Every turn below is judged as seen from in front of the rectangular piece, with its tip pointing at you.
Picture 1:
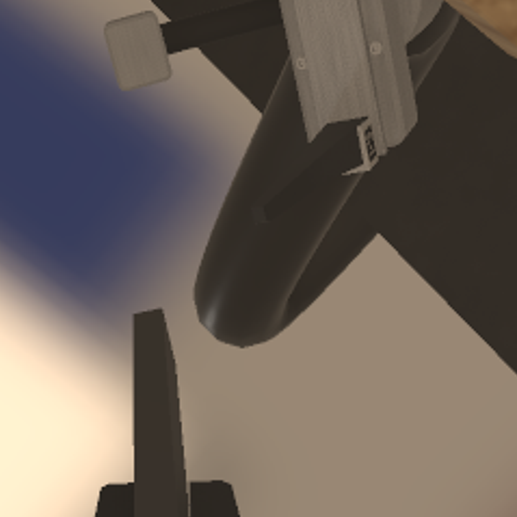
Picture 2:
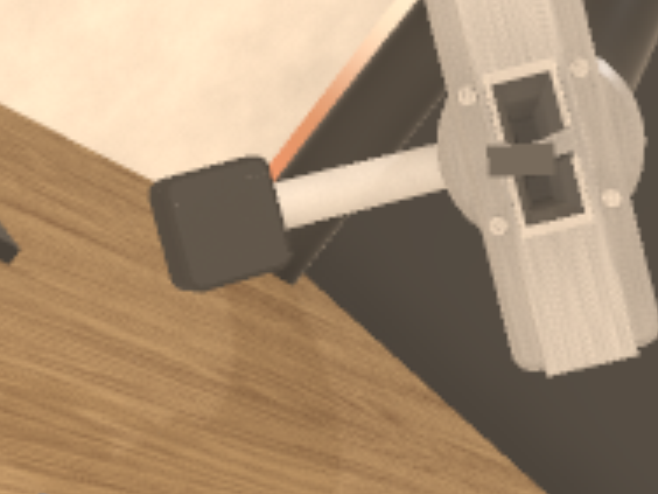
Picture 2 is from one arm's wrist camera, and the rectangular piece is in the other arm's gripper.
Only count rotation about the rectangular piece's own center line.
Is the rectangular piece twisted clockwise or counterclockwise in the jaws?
Clockwise
